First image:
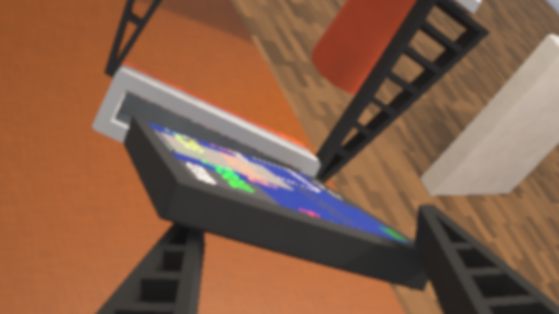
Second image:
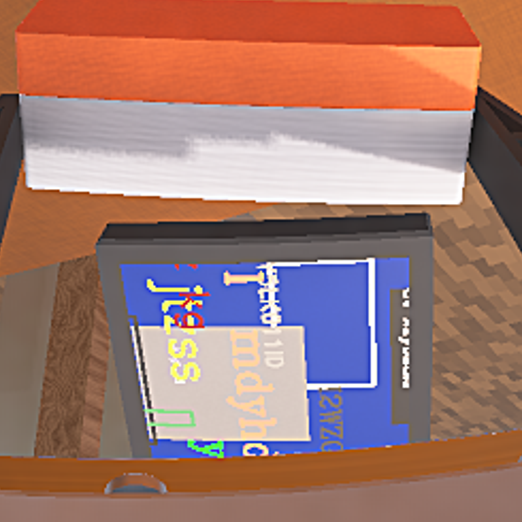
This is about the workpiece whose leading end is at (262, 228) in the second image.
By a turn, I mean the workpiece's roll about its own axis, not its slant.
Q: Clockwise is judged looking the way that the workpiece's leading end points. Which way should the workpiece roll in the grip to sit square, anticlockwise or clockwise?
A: Anticlockwise
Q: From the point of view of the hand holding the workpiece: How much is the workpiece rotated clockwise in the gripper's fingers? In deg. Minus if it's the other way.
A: +21
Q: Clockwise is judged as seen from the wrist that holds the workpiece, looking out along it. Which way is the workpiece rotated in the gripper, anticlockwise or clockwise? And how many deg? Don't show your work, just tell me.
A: Clockwise, 21 degrees
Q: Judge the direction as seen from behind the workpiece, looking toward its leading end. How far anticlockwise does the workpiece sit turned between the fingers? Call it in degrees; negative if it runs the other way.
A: -21
